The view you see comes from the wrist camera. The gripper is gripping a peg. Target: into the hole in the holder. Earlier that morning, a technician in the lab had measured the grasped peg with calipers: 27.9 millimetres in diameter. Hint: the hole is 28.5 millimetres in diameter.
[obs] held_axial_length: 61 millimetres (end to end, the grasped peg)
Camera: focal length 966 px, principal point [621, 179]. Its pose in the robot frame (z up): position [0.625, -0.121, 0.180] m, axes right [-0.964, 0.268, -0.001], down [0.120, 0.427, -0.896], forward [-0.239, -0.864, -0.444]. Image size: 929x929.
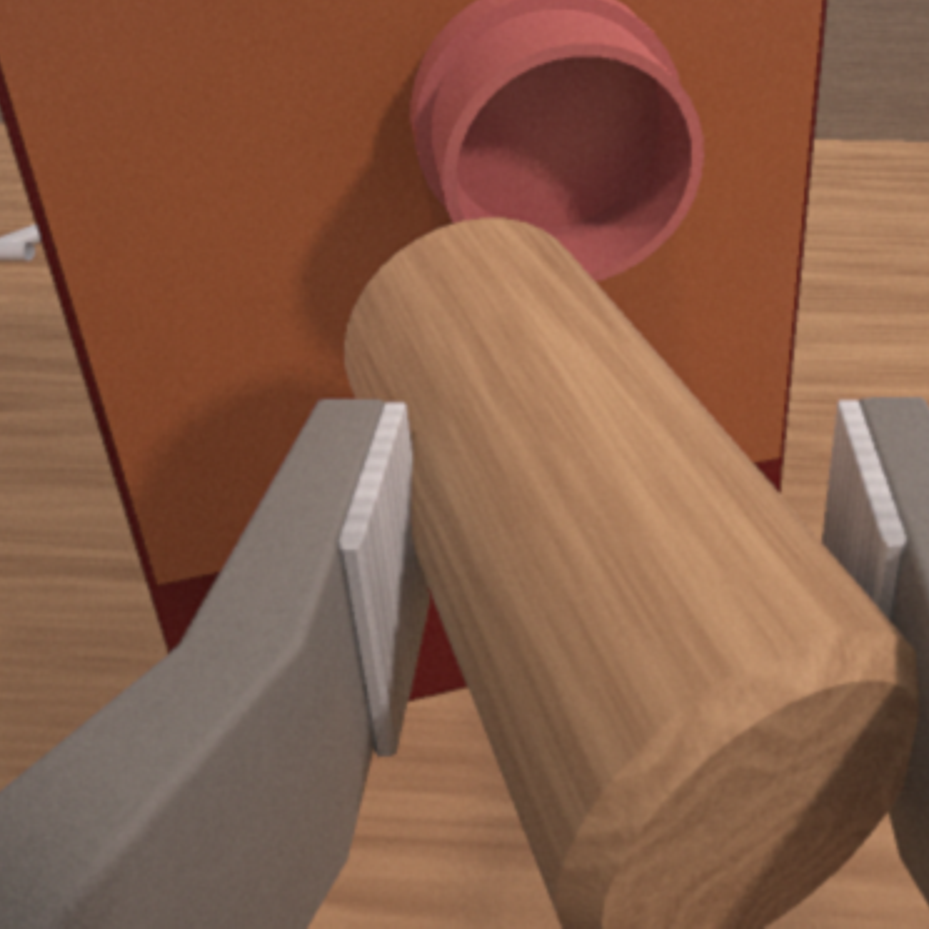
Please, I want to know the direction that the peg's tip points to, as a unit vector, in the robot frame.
[0.19, -0.98, 0.01]
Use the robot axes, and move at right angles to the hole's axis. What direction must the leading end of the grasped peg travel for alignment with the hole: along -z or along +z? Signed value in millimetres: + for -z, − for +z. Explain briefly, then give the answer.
Move right ≈ 18.0 mm, along [-0.97, 0.00, 0.25]
Move to the far side ≈ -9.1 mm, along [-0.25, 0.00, -0.97]
z: 18.0 × 0.25 + -9.1 × -0.97 = 13.3 mm
Answer: -13.3
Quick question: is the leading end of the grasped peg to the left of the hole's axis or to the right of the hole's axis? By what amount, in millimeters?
left, 18.0 mm
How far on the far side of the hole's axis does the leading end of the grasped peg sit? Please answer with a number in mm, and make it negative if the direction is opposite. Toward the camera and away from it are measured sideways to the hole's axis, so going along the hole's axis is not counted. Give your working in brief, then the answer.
Tip at [465, 321], hole at [577, 171]
Gap along the axis ≈ 7.5 mm
Pushed straight in, it lands at [457, 286]
Its miss has a component of 66.4 px to the far side
Scale that way ≈ 7.27 px/mm
Offset = 66.4 / 7.27 = 9.1 mm
Answer: 9.1
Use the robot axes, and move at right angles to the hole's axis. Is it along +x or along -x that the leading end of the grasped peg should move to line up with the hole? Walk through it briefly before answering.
Move right ≈ 18.0 mm, along [-0.97, 0.00, 0.25]
Move to the far side ≈ -9.1 mm, along [-0.25, 0.00, -0.97]
x: 18.0 × -0.97 + -9.1 × -0.25 = -15.2 mm
Answer: -x
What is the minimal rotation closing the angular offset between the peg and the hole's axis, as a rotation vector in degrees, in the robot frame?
[0, 0, -11]
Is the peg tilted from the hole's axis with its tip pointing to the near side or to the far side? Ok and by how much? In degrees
near side, 3°
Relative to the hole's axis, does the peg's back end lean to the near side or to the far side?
far side
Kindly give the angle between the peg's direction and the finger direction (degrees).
26°
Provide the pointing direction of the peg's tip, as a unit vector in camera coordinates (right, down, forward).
[-0.45, -0.40, 0.80]
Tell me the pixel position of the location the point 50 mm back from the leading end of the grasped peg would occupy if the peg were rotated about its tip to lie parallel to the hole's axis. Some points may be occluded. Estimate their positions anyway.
[558, 724]
